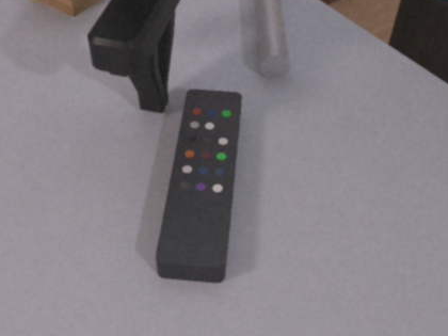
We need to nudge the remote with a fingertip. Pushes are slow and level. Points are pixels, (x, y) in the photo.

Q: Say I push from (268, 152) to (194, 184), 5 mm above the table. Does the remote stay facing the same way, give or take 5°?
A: Yes
